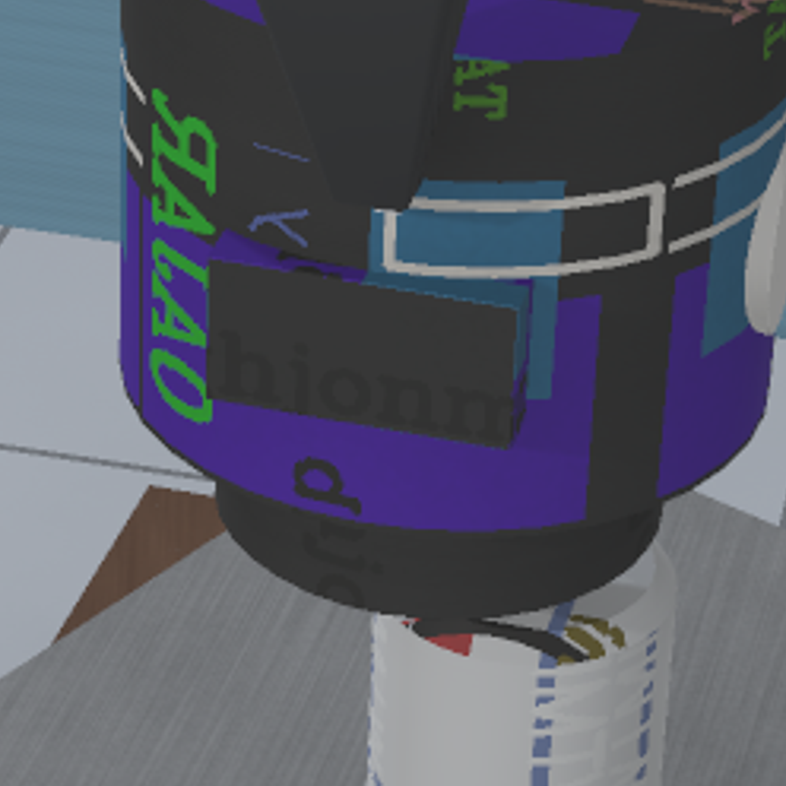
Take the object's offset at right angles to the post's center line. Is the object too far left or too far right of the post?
left
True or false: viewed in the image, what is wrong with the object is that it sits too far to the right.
False
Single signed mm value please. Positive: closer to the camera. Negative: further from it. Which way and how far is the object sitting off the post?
7.4
